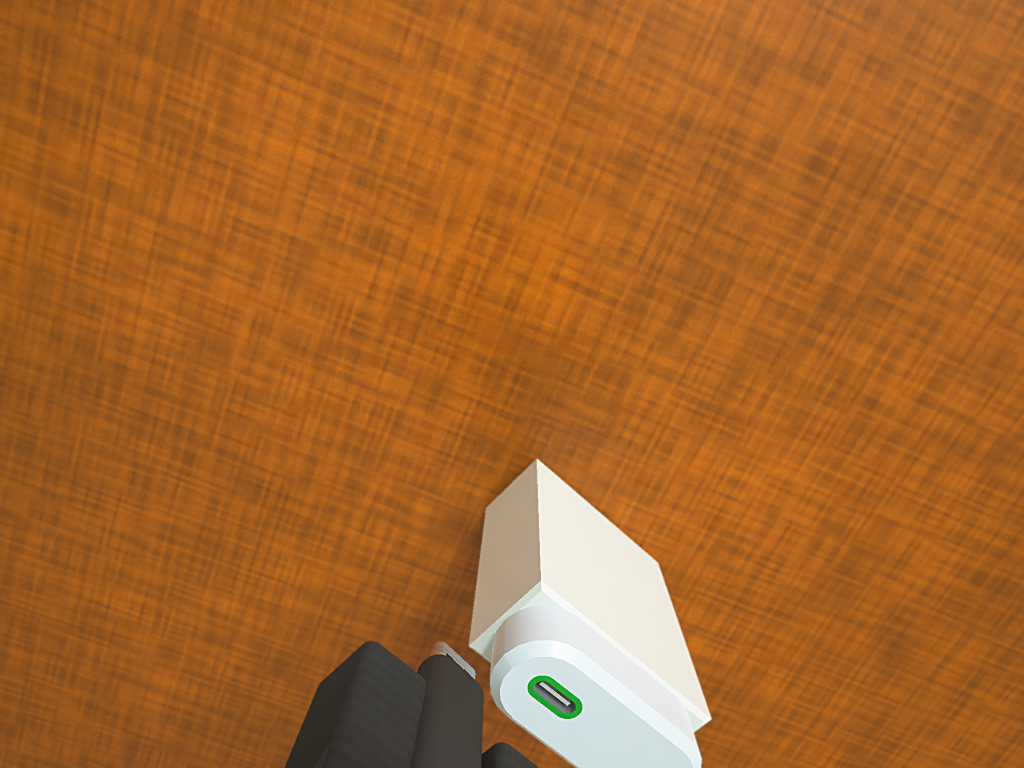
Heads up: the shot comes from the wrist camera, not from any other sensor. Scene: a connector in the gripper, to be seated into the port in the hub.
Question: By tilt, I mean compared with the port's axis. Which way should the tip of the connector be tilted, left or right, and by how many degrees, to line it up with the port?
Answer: Right, 2 degrees

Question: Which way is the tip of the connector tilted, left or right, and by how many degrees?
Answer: Left, 2 degrees

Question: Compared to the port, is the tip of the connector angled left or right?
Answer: Left.

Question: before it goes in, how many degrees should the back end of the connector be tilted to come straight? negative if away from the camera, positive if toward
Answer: -14°

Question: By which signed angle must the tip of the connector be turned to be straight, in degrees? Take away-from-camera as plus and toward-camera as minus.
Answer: -14°

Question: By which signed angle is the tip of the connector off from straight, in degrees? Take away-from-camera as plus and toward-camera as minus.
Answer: +14°

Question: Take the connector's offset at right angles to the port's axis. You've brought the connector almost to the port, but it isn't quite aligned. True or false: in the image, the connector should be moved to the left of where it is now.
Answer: False

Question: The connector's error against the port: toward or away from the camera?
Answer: Toward

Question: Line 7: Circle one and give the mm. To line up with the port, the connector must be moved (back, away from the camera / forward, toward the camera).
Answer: Back, away from the camera, 11 mm

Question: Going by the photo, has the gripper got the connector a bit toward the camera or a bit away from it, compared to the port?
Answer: A bit toward the camera, 11 mm.
